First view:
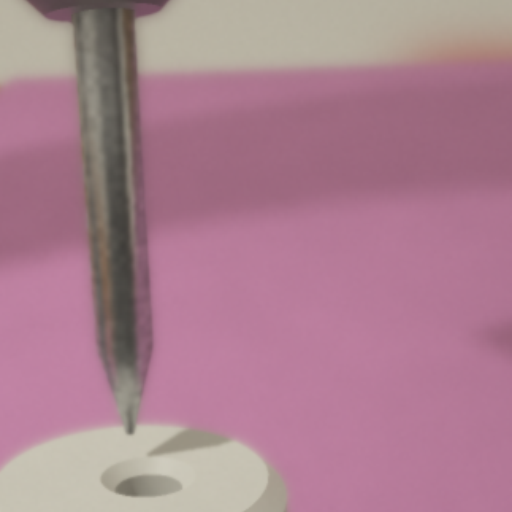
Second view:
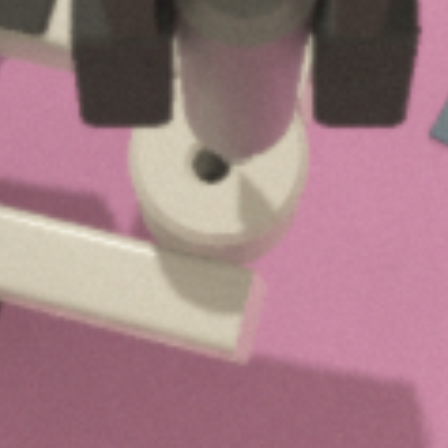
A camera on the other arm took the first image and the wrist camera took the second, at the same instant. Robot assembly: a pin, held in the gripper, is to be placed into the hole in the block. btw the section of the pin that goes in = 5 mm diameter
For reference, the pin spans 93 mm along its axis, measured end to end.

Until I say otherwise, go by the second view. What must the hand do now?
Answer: Move the pin 3.4 mm left. Then guide it straight in.
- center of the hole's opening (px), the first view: (147, 475)
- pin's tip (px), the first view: (130, 433)
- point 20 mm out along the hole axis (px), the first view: (132, 228)
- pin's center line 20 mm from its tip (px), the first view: (114, 195)
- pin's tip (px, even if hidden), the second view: (236, 157)
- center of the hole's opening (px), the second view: (211, 163)
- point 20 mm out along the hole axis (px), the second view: (211, 136)
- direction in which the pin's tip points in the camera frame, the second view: [0.00, 0.23, 0.97]
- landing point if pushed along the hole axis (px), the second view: (236, 160)
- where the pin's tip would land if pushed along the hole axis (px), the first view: (132, 460)

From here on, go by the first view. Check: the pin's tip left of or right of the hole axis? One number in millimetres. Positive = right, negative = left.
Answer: -1.2

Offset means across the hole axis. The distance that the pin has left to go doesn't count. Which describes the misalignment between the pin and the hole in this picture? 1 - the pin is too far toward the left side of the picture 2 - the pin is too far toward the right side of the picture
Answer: 1
